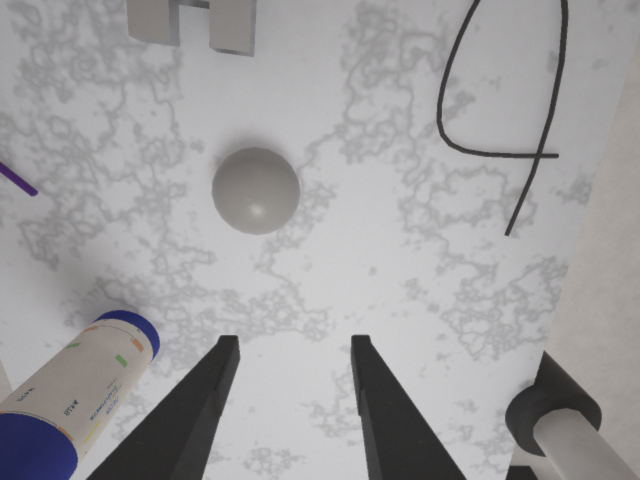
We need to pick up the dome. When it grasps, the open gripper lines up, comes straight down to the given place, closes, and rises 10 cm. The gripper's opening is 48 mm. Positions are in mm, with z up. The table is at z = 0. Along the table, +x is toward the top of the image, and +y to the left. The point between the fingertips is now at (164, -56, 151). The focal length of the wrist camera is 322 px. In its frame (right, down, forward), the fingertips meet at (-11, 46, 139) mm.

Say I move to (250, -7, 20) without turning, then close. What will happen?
The fingers miss it, and close on air.

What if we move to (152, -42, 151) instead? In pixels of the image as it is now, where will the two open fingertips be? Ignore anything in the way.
(212, 368) and (320, 368)

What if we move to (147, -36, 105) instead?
(225, 319) and (308, 319)
